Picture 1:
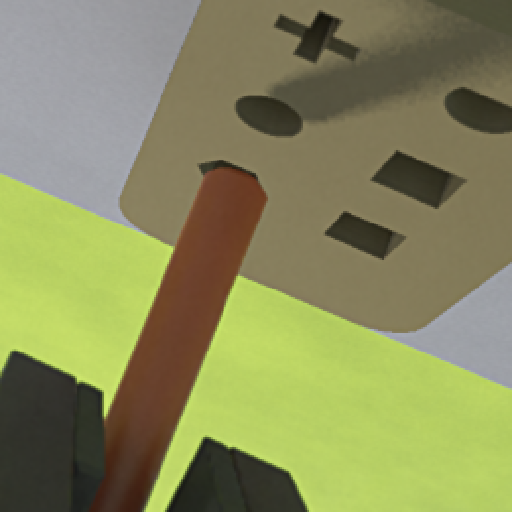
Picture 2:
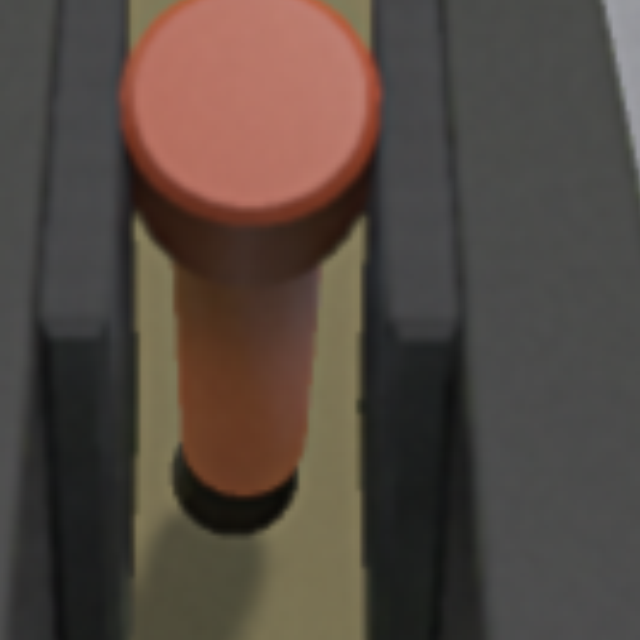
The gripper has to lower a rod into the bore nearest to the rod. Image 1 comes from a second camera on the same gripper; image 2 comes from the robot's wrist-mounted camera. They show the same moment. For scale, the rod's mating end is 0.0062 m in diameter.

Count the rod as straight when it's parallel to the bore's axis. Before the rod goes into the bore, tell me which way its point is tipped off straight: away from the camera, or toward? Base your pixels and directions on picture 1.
Toward
